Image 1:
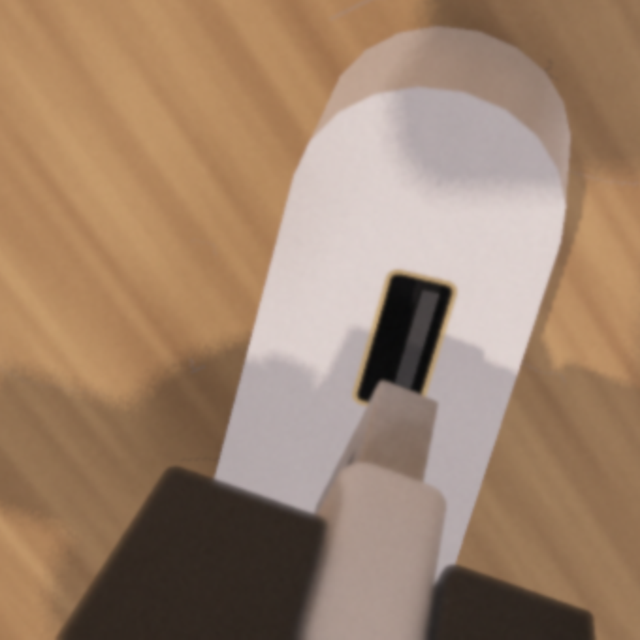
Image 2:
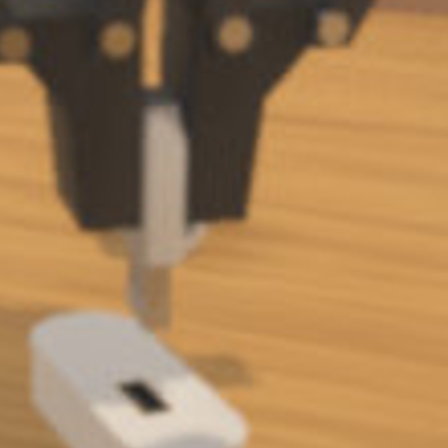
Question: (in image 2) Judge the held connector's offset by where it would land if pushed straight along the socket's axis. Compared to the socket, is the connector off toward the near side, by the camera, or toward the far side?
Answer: Toward the near side, 1.0 mm.

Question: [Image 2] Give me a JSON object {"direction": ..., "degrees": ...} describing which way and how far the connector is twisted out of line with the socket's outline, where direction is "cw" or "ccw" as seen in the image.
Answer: {"direction": "cw", "degrees": 9}

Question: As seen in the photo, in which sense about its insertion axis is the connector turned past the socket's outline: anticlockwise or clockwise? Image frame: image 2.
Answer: clockwise

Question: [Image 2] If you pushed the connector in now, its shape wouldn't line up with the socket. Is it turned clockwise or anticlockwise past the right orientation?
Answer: It's turned clockwise past it.
